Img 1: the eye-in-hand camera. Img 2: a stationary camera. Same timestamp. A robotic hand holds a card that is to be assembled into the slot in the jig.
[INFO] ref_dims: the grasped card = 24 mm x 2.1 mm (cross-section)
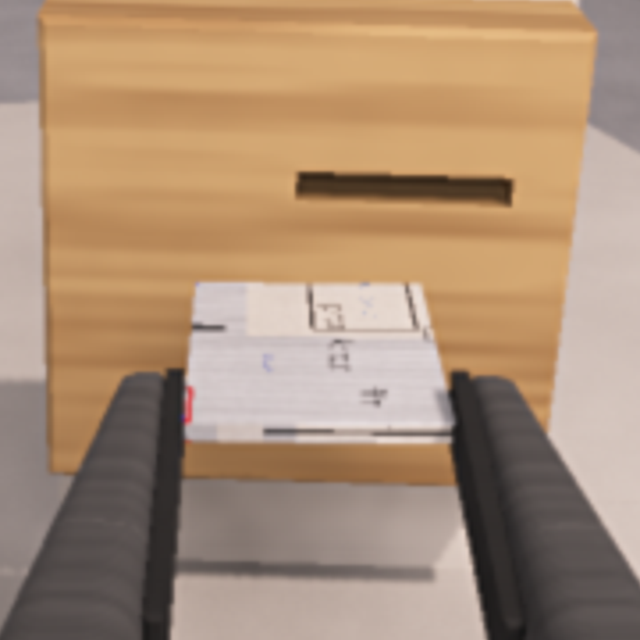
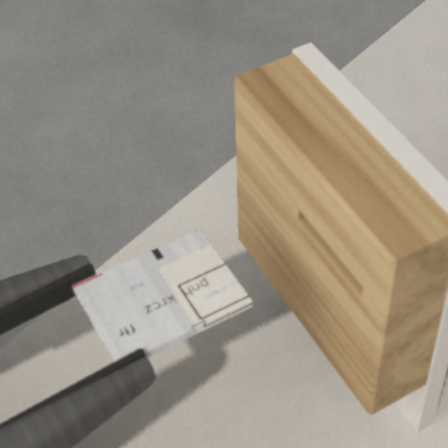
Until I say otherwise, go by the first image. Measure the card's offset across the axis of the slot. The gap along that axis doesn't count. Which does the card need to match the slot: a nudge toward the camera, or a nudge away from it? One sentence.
It needs a nudge toward the camera.

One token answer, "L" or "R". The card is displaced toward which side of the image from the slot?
L
